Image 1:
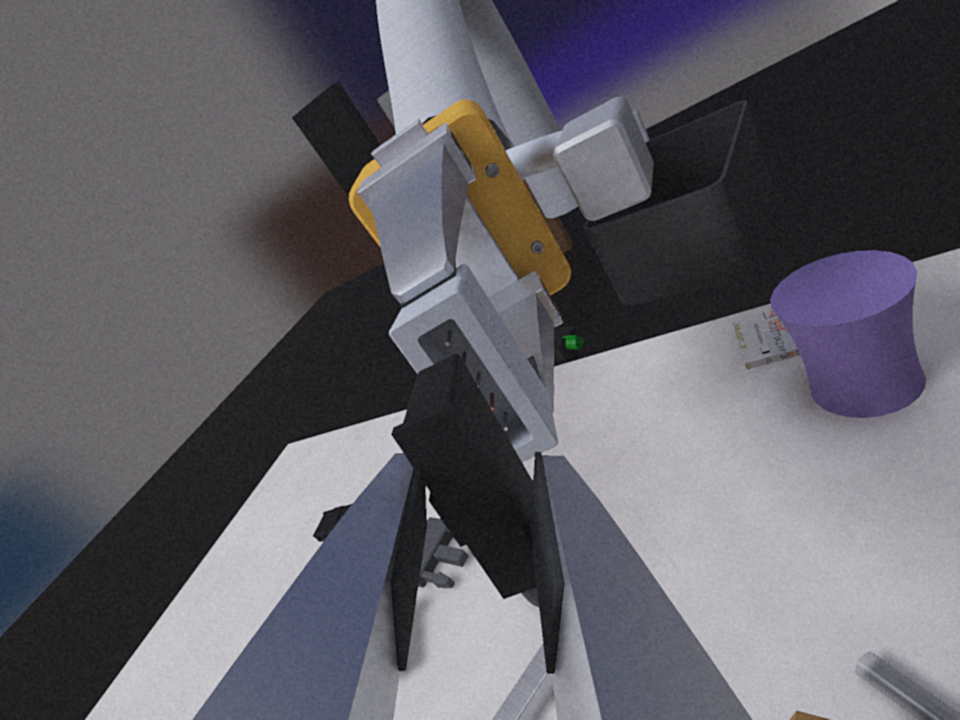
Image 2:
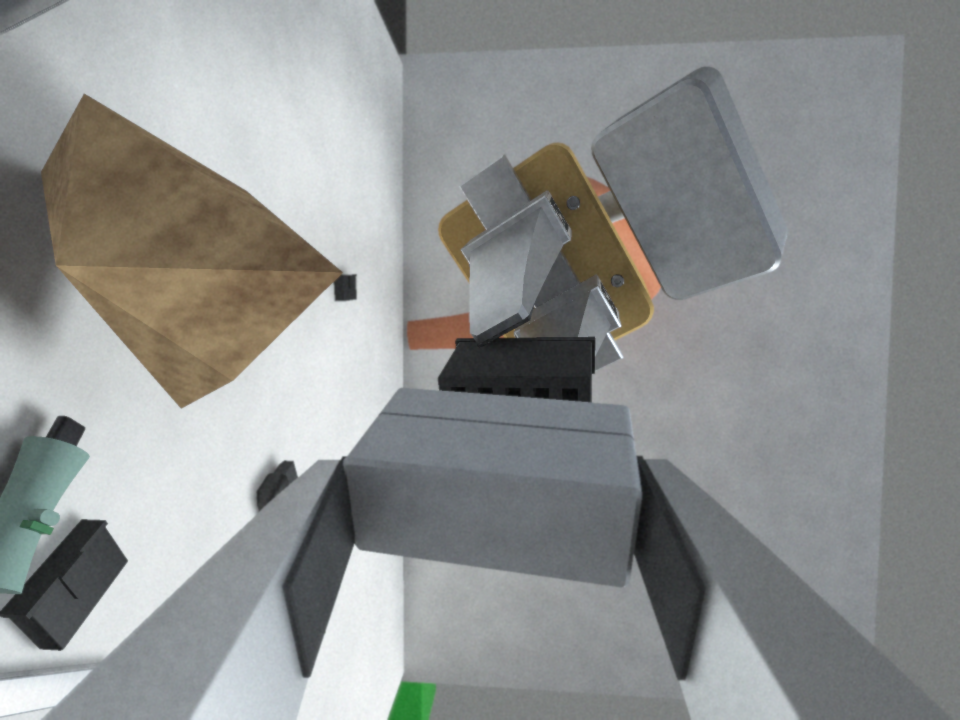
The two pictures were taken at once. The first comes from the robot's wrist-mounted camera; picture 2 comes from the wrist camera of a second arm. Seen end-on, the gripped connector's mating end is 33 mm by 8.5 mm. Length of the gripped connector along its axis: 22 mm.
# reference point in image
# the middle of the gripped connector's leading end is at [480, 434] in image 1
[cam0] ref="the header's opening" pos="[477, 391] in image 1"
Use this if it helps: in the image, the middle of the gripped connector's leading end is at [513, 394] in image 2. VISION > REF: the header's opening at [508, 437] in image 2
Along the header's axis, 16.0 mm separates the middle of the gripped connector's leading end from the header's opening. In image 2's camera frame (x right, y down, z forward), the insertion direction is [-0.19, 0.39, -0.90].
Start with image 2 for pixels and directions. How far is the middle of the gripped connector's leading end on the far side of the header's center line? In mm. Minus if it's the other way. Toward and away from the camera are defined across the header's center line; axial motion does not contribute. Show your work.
Image 2: leading end at [513, 394], header at [508, 437]
Image 1: leading end at [480, 434], header at [477, 391]
Let g be the gap along the axis, d the offset away from image 2's camera, and s the offset to the right in image 2
s ≈ -1.4 mm
In image 2 it looks 9.0 mm out along the axis: 0.54 g - 0.84 d - 0.01 s = 9.0
In image 1 it looks 7.9 mm out along the axis: 0.46 g + 0.67 d - 0.58 s = 7.9
Solving: g = 16.0 mm, d = -0.4 mm
Answer: -0.4
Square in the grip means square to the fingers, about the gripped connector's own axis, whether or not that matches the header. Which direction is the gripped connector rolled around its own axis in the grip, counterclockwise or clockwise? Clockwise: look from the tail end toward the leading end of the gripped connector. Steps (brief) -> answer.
Across its leading end, its midline runs from [438, 393] to [592, 395]
Square in the fingers, that would run from [451, 424] to [582, 361]
So it's rolled about 28° counterclockwise
Answer: counterclockwise
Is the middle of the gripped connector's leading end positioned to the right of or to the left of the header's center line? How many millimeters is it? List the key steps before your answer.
Leading end at [513, 394], header at [508, 437]
Gap along the axis ≈ 16.0 mm
Pushed straight in, it lands at [501, 433]
Its miss has a component of 7.6 px left
Scale that way ≈ 5.41 px/mm
Offset = 7.6 / 5.41 = 1.4 mm
Answer: left, 1.4 mm
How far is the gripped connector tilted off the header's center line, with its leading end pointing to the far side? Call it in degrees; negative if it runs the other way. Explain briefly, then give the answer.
Leading end at [513, 394]
20 mm back along its center line: [524, 357]
If it were straight, that would be at [524, 358]
The difference has a component of 1.1 px to the near side
At about 3.68 px/mm, that's 1.1 / 3.68 = 0.3 mm
Its tail end leans asin(0.3 / 20) = 1° that way, so its leading end points to the far side
Answer: 1
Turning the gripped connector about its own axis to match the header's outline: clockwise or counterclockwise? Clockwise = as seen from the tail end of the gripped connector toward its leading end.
counterclockwise
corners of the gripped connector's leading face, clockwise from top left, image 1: [416, 372], [458, 351], [539, 490], [500, 506]
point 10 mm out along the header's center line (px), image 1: [475, 414]
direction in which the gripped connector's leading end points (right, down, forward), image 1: [0.02, -0.39, 0.92]
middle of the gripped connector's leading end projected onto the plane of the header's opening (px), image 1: [483, 394]
